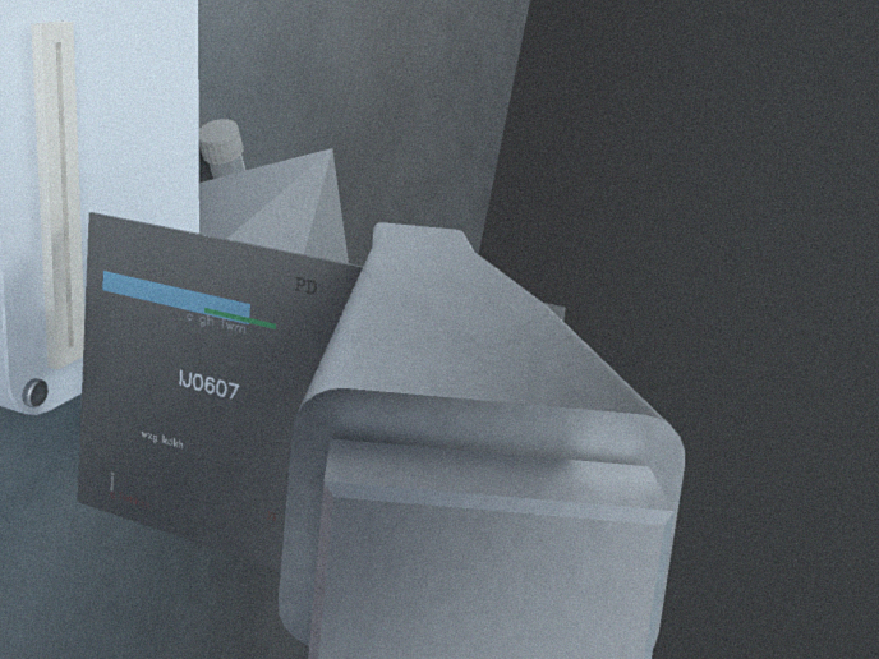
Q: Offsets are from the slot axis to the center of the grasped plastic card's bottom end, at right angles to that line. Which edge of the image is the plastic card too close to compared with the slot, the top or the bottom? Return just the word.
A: bottom
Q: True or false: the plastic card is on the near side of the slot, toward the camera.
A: False
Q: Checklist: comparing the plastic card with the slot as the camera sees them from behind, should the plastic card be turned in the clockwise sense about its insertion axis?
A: No
